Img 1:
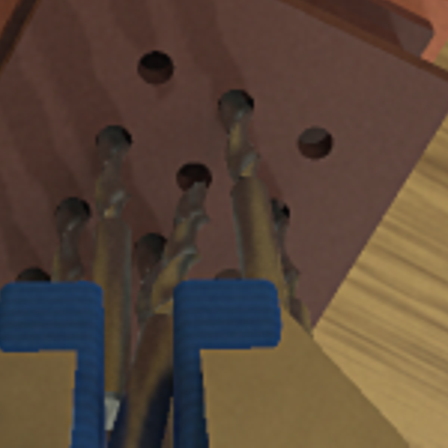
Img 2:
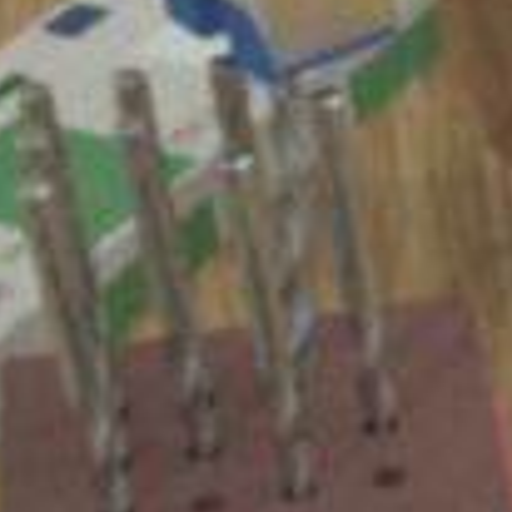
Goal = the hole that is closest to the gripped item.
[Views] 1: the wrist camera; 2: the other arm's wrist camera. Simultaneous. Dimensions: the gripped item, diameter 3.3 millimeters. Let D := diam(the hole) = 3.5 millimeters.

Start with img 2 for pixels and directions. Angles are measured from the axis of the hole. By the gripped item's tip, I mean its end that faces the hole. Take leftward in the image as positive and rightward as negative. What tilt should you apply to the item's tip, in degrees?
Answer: -7°
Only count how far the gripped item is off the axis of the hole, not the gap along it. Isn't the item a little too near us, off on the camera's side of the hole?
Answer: No
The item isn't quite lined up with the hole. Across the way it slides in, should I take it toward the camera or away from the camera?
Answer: toward
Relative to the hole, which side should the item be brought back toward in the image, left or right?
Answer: Left
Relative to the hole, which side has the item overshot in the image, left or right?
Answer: Right
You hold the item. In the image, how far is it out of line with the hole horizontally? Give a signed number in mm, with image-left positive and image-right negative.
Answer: -2.0 mm
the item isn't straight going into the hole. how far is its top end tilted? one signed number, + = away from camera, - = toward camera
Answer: +12°
